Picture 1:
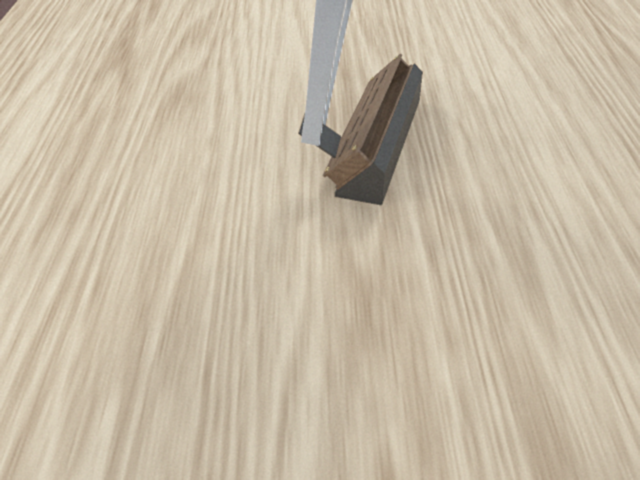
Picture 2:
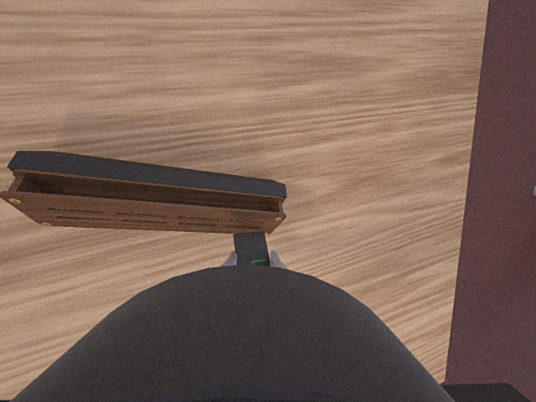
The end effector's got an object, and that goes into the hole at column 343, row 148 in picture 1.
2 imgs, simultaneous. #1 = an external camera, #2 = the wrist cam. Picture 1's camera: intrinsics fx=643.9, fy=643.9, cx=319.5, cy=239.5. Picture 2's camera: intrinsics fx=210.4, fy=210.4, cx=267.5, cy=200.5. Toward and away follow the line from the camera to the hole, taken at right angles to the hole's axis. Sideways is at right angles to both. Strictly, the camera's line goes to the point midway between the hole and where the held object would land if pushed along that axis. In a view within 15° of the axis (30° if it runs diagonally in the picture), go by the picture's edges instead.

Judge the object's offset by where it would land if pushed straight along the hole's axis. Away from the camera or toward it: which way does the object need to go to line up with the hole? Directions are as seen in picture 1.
away
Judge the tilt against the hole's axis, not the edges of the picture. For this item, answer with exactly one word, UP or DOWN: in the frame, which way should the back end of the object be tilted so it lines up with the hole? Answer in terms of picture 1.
UP
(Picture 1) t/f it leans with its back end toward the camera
true
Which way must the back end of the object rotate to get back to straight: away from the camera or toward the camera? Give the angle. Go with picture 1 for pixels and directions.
Away from the camera, 4.5°
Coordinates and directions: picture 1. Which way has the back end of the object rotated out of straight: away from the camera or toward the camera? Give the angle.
Toward the camera, 4.5°
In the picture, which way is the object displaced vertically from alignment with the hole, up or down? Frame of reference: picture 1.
Down
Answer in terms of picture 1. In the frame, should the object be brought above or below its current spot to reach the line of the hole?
Above
